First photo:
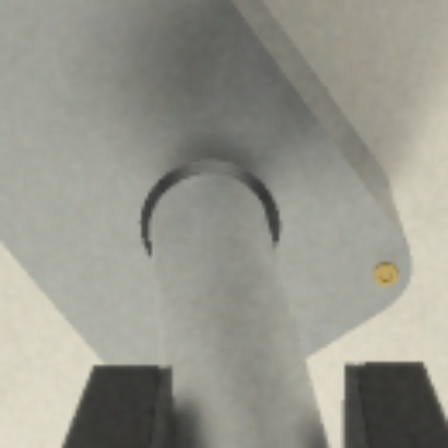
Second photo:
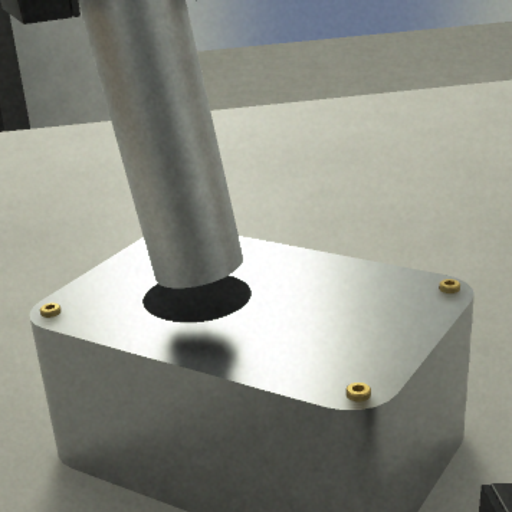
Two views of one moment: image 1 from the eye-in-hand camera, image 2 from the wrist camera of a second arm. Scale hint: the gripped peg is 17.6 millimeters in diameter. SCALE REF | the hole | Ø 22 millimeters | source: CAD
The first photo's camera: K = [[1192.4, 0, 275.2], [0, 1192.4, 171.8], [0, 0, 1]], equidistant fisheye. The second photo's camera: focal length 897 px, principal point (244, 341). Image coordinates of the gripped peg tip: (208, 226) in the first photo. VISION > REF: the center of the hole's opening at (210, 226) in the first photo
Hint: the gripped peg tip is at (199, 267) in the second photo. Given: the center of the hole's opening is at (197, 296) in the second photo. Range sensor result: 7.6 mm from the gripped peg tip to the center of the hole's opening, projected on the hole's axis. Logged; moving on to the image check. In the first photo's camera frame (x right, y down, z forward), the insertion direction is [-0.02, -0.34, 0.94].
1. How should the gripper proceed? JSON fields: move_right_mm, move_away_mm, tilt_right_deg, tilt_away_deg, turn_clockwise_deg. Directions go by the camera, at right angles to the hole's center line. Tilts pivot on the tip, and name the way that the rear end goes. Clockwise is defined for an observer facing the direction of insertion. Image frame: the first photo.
{"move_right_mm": 0.3, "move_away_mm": 3.1, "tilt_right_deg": -7, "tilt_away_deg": -5, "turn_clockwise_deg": 0}
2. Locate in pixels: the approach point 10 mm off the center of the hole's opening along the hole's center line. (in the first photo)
(208, 252)
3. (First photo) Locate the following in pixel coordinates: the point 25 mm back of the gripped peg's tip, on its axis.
(224, 315)
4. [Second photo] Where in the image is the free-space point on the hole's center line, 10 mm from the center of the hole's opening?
(192, 250)
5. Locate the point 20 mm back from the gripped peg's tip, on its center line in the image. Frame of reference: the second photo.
(174, 168)
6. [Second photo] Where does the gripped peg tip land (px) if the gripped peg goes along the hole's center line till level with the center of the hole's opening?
(202, 302)
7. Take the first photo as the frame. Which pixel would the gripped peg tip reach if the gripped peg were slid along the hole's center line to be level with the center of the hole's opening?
(210, 208)
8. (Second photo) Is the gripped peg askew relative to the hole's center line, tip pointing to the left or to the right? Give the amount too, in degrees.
Right, 8 degrees
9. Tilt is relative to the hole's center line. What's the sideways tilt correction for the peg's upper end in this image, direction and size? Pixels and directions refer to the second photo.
Right, 8°
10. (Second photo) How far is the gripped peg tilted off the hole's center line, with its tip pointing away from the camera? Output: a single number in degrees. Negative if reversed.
-3
